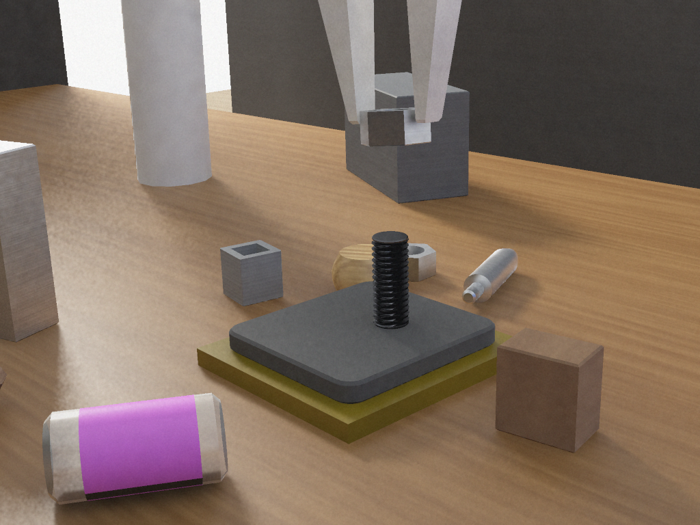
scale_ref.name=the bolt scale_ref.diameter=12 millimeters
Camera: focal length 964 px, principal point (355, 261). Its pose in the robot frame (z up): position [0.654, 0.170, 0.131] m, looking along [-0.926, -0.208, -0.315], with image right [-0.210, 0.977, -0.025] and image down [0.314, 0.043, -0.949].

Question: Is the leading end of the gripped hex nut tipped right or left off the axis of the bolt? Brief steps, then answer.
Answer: Leading end at (395, 143)
10 mm back along its center line: (394, 110)
If it were straight, that would be at (395, 110)
The difference has a component of 1.0 px left
At about 3.31 px/mm, that's 1.0 / 3.31 = 0.3 mm
Its top leans asin(0.3 / 10) = 2° that way, so its leading end points right
Final answer: Right
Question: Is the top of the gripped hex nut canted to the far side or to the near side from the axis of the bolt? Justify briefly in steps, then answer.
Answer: If it were straight, the gripped hex nut would be seen about 79° from end-on
It's seen about 86° from end-on
Its top leans 86 - 79 = 7° to the far side, so its leading end points to the near side
Final answer: Far side
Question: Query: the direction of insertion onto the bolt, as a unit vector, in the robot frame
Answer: [0.00, 0.00, -1.00]
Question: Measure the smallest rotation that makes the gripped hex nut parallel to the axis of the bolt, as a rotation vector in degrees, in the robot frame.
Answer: [-3, 7, 0]
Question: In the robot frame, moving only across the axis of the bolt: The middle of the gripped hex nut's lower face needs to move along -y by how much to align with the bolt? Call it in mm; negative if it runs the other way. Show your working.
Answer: Move right ≈ -2.1 mm, along [-0.18, 0.98, 0.00]
Move to the far side ≈ 1.5 mm, along [-0.98, -0.18, 0.00]
y: -2.1 × 0.98 + 1.5 × -0.18 = -2.3 mm
Final answer: +2.3
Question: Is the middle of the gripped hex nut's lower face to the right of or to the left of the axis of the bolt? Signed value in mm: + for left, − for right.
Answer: -2.1
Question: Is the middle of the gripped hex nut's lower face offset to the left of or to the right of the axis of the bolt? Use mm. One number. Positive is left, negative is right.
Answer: -2.1
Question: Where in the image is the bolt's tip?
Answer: (390, 235)
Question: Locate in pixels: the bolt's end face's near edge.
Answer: (390, 241)
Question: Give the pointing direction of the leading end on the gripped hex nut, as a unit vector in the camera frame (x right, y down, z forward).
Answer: [0.05, 0.98, 0.19]
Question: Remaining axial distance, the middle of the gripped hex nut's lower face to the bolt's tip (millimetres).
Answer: 29.9 mm
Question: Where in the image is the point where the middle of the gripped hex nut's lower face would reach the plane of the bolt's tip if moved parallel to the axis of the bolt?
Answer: (396, 237)
